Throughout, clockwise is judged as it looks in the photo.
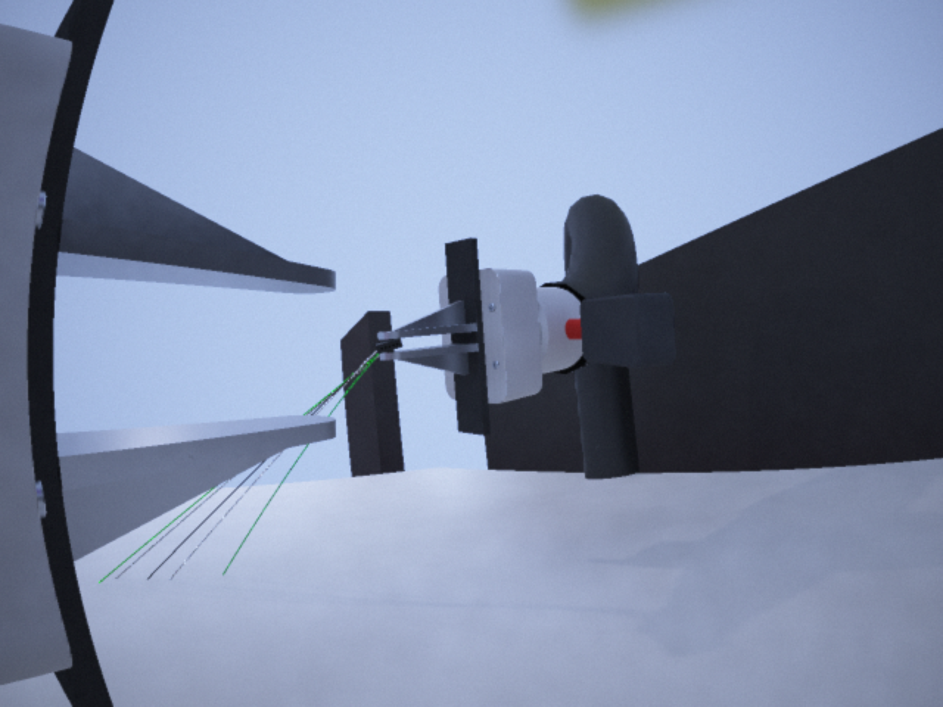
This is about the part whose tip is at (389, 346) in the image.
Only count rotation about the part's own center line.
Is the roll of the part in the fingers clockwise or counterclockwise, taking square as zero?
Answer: Counterclockwise
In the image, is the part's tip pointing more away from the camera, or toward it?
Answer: Toward
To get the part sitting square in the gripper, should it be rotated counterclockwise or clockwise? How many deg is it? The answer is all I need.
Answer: 11.7° clockwise
